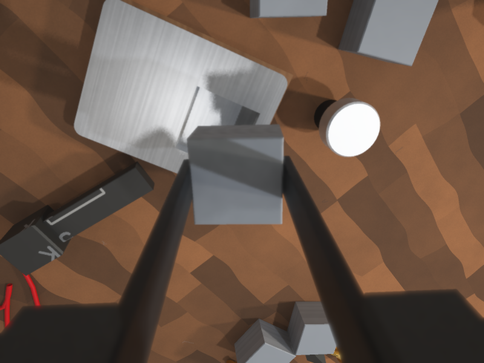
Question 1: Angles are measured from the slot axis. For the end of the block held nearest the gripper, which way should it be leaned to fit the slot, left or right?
right
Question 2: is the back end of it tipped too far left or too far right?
left
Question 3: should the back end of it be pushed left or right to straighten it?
right
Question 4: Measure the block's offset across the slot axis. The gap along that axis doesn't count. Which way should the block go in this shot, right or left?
It should go left.
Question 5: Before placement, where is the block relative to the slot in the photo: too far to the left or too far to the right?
It's too far to the right.
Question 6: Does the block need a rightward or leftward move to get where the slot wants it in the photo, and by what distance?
Leftward, 12.6 mm
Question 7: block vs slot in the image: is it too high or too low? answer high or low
low
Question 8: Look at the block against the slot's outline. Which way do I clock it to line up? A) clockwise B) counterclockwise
A
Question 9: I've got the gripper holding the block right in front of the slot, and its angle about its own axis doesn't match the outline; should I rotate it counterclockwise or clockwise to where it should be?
Rotate it 25° clockwise.
